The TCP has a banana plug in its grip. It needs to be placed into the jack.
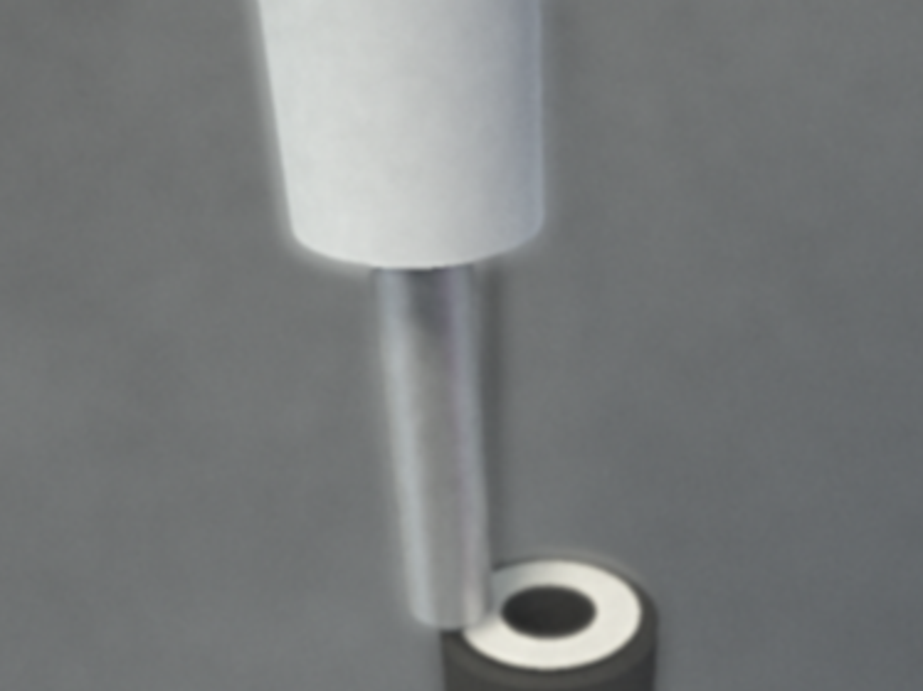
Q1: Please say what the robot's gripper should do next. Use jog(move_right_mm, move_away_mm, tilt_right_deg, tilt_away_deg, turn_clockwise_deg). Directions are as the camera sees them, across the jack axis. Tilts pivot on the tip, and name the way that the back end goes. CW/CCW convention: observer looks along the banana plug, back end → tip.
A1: jog(4.5, 0.2, 0, 0, 0)
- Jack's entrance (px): (548, 611)
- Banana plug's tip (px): (451, 613)
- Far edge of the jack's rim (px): (546, 584)
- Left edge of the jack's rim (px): (499, 614)
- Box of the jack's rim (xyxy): [499, 584, 597, 641]
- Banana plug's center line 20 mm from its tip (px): (414, 164)
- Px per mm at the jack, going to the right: 21.3
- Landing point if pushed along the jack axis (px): (451, 618)
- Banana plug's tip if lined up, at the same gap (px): (548, 607)
